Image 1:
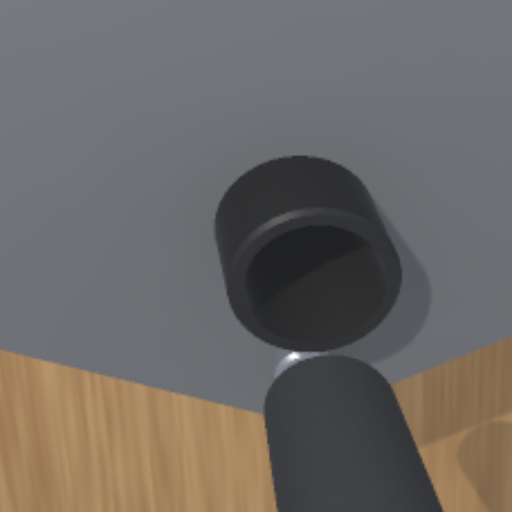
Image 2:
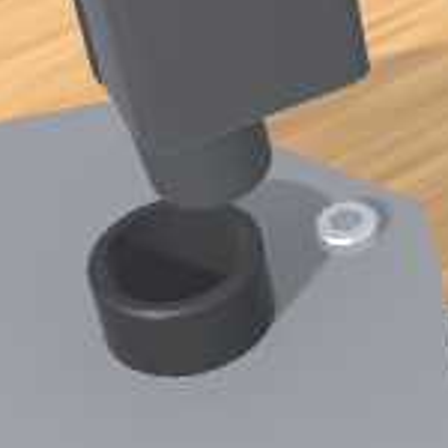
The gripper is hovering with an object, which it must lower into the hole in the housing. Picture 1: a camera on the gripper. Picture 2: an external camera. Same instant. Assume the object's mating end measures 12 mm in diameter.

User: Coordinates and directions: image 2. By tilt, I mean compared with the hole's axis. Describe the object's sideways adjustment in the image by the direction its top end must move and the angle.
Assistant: Right, 3°
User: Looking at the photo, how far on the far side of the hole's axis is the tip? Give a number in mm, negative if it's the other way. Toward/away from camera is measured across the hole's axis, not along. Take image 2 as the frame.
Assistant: 1
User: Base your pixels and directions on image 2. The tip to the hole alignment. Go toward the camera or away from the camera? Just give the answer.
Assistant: toward
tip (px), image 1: (330, 411)
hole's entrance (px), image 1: (314, 285)
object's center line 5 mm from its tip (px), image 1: (344, 464)
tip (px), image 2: (211, 164)
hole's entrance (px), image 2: (174, 252)
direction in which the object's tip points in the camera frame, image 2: [0.08, 0.72, 0.69]
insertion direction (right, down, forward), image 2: [0.05, 0.77, 0.64]
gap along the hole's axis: 9 mm
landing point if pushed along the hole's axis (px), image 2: (227, 234)
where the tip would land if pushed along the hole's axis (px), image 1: (305, 329)
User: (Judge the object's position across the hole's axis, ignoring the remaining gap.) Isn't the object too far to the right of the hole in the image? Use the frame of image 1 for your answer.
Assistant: No
